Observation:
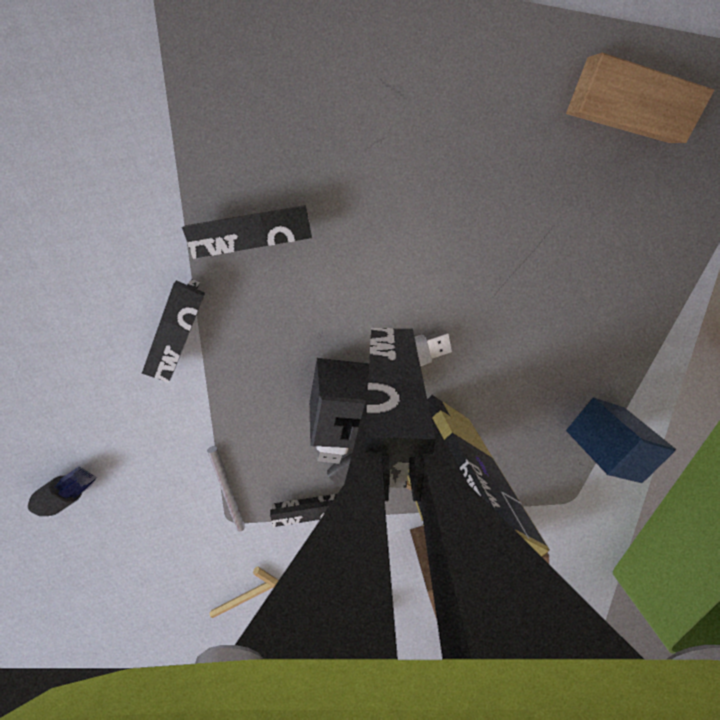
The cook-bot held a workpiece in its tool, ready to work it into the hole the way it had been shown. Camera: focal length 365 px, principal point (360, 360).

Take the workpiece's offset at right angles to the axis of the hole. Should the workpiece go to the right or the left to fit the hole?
It should go to the left.

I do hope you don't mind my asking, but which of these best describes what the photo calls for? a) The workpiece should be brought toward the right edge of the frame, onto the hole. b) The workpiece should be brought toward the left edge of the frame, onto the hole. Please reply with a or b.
b

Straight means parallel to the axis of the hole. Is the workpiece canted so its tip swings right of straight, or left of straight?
Right

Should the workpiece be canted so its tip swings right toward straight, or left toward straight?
Left

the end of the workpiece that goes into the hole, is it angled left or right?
right

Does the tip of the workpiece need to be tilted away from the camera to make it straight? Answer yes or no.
no

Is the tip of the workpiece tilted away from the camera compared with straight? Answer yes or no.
yes

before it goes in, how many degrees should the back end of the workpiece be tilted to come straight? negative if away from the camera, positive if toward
-4°

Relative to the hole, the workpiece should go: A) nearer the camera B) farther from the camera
B

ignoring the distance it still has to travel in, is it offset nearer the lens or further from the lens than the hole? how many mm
nearer the lens, 60.4 mm

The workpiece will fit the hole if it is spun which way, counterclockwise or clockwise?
clockwise
